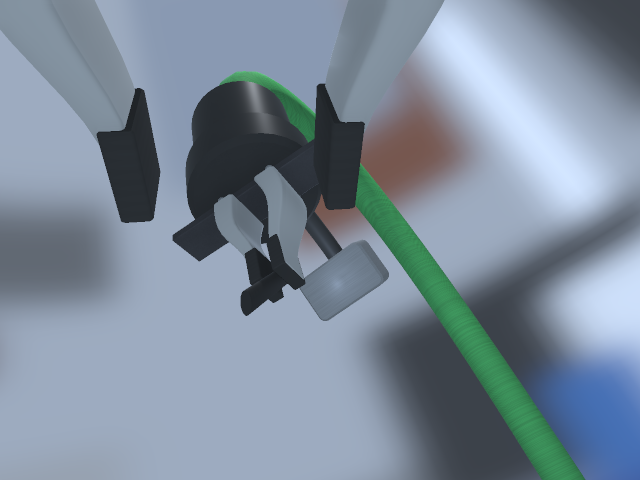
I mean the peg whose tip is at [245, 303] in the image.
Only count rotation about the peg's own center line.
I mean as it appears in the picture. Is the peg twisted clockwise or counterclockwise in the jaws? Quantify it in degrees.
clockwise, 29.4°

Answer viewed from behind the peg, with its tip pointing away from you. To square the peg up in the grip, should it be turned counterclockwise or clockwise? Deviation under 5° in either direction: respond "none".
clockwise

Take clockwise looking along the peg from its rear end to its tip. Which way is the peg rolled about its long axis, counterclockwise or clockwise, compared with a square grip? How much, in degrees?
counterclockwise, 29.4°
